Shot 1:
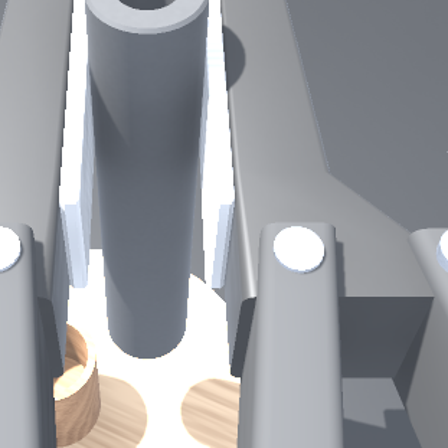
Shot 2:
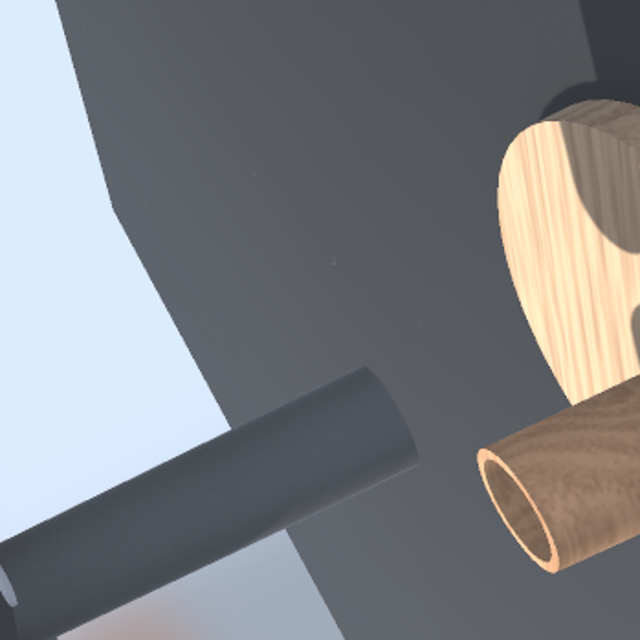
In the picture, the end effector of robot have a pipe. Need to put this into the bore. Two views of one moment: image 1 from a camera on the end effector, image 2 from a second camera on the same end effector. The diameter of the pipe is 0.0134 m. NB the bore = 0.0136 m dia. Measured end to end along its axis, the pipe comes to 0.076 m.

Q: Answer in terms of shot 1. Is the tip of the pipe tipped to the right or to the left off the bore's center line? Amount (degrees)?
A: 0 degrees
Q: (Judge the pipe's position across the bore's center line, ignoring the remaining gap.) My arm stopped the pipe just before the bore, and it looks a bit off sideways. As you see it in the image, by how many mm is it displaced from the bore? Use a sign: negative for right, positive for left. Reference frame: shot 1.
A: -17.2 mm
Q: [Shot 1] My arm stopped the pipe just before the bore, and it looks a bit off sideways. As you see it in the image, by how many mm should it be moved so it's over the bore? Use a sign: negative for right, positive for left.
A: +17.2 mm
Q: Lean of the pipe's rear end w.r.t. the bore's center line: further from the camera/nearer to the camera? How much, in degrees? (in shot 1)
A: 0 degrees
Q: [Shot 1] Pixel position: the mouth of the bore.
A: (49, 356)
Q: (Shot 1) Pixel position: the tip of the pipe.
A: (146, 322)
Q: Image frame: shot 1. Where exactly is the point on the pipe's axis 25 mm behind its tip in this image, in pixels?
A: (147, 243)
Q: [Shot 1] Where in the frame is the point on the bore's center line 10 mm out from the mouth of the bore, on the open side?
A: (44, 329)
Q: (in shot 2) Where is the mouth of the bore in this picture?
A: (516, 510)
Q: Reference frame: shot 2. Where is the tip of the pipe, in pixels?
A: (388, 415)
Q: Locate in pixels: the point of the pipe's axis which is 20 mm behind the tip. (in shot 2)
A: (234, 489)
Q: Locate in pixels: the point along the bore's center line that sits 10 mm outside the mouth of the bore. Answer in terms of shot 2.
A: (438, 546)
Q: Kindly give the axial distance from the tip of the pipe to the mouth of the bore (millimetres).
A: 8.6
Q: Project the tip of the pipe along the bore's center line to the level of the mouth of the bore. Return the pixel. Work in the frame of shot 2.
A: (456, 382)
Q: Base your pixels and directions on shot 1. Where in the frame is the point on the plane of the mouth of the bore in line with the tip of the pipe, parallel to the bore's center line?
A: (146, 344)
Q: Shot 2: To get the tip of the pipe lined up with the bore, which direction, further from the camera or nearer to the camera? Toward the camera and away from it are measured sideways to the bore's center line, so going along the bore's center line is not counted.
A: further
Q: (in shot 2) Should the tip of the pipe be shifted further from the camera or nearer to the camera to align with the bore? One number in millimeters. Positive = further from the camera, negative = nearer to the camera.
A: 5.7
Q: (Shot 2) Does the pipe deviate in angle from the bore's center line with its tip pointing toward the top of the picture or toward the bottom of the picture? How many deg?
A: 0 degrees
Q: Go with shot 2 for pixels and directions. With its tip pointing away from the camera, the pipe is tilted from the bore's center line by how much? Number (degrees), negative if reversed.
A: 0
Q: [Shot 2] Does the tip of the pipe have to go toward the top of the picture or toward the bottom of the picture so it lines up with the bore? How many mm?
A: 16.2 mm down
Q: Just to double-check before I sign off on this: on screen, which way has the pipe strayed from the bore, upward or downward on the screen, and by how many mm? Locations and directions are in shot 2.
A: Upward, 16.2 mm
